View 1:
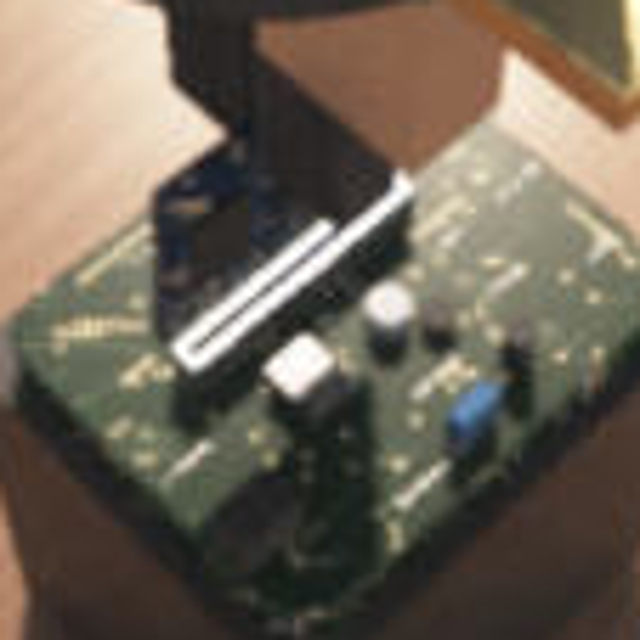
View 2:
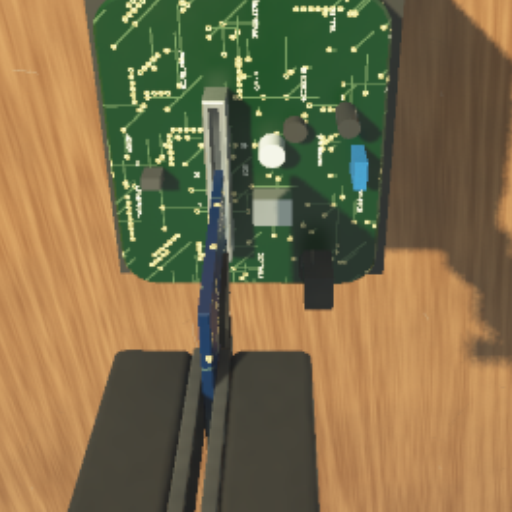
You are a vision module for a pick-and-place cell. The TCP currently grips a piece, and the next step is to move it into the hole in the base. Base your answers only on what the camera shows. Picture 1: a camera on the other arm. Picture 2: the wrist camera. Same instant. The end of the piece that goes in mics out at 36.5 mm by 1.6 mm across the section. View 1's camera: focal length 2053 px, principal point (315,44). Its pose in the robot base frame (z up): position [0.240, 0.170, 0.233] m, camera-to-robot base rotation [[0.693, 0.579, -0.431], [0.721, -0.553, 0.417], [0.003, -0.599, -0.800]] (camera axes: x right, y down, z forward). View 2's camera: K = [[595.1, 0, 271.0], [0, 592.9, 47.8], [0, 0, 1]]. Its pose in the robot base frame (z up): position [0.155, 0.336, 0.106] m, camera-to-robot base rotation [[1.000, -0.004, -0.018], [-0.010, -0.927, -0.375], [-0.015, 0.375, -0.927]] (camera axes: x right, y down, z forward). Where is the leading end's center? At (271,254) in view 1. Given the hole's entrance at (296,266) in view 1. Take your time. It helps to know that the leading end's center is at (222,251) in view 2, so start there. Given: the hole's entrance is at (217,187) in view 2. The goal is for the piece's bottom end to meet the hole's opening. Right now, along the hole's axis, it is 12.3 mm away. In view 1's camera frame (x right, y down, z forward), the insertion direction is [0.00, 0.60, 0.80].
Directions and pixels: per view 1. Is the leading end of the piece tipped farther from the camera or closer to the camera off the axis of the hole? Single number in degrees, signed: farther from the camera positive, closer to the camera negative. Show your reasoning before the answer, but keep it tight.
Leading end at (271,254)
10 mm back along its center line: (273,212)
If it were straight, that would be at (270,211)
The difference has a component of 1.1 px closer to the camera
At about 7.09 px/mm, that's 1.1 / 7.09 = 0.2 mm
Its tail end leans asin(0.2 / 10) = 1° that way, so its leading end points farther from the camera
=> 1

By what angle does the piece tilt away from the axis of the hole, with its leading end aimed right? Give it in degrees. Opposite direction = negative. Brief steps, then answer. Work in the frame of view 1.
Leading end at (271,254)
10 mm back along its center line: (273,212)
If it were straight, that would be at (270,211)
The difference has a component of 3.6 px right
At about 8.41 px/mm, that's 3.6 / 8.41 = 0.4 mm
Its tail end leans asin(0.4 / 10) = 2° that way, so its leading end points left
=> -2

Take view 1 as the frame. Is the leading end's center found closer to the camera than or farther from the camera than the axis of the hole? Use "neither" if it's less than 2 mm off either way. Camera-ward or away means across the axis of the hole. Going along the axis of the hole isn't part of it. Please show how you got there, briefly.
View 1: leading end at (271,254), hole at (296,266)
View 2: leading end at (222,251), hole at (217,187)
Let g be the gap along the axis, d the offset away from view 1's camera, and s the offset to the right in view 1
s ≈ -3.1 mm
In view 1 it looks 1.5 mm out along the axis: 0.51 g + 0.86 d + 0.01 s = 1.5
In view 2 it looks 11.7 mm out along the axis: 0.58 g - 0.43 d - 0.69 s = 11.7
Solving: g = 12.4 mm, d = -5.6 mm
=> Closer

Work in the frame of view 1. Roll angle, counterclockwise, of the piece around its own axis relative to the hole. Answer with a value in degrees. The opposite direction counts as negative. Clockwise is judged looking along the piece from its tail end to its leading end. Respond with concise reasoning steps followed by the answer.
Across its leading end, its midline runs from (266,250) to (275,258)
Matched to the hole, that would run from (266,250) to (275,258)
So it's rolled about 0°
=> 0

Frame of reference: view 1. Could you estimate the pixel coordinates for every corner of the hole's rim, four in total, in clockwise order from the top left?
(183,348), (391,178), (402,188), (194,358)

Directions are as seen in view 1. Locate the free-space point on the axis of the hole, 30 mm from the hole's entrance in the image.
(294,136)

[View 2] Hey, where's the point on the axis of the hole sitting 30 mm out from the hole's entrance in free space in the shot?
(198,298)

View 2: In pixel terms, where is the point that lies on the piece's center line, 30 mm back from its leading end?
(212,392)

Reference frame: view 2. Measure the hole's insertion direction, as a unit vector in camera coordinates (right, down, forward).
[0.01, -0.37, 0.93]

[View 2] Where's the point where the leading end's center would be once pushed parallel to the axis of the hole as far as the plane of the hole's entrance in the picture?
(228,211)

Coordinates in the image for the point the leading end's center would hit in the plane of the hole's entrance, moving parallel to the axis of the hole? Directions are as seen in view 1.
(272,303)
